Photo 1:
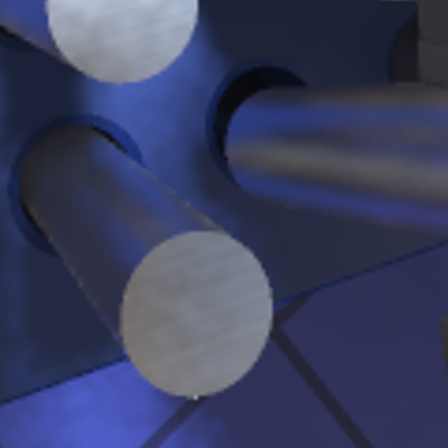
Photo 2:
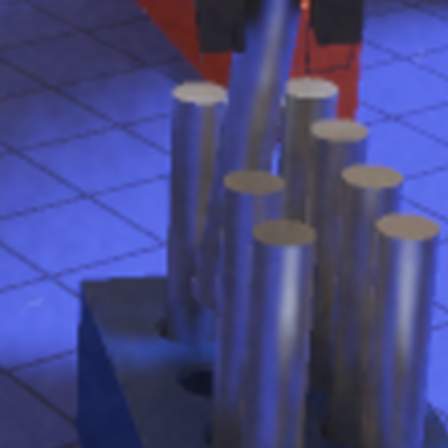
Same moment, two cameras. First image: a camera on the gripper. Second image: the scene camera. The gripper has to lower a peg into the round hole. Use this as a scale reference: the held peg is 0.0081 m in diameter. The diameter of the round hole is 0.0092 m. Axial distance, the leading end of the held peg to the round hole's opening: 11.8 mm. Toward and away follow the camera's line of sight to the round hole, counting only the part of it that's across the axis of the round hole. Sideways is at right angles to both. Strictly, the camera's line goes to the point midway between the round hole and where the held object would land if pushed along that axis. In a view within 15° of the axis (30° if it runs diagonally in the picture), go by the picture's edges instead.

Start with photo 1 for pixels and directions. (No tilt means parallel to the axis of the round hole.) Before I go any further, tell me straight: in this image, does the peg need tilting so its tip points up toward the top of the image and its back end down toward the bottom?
Yes

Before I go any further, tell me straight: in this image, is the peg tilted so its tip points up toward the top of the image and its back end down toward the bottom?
No

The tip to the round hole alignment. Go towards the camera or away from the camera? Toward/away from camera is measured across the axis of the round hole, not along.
away

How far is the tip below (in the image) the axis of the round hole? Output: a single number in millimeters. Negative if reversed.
1

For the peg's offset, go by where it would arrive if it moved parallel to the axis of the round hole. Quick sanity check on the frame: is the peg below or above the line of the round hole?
Below
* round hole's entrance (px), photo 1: (270, 124)
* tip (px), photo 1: (278, 145)
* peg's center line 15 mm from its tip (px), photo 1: (360, 151)
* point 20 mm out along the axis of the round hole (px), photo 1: (356, 162)
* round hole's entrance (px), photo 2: (214, 379)
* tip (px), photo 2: (219, 297)
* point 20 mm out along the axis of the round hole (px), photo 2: (220, 254)
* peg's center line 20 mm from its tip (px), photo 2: (241, 174)
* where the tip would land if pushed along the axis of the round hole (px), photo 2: (216, 369)
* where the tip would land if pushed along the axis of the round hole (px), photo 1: (235, 124)
